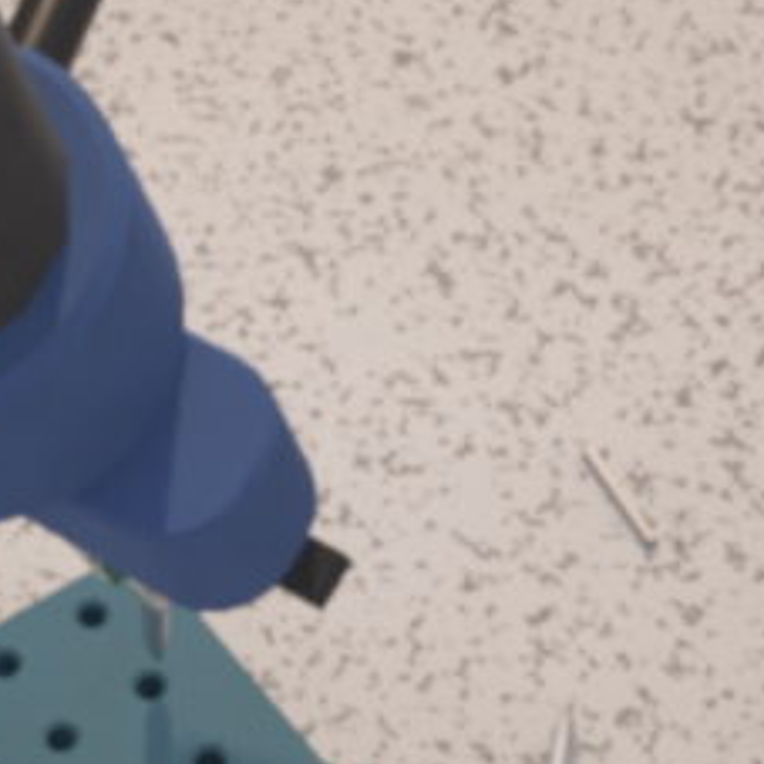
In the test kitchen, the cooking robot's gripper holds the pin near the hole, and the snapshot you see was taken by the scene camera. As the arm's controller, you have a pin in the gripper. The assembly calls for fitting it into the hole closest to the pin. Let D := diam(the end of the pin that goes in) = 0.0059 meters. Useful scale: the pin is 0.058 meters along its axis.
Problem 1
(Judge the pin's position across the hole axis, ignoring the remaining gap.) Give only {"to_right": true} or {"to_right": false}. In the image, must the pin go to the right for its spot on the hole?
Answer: {"to_right": false}

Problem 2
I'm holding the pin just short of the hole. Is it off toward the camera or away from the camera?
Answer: It's off away from the camera.

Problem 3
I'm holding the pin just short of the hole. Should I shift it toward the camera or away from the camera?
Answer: I should shift it toward the camera.
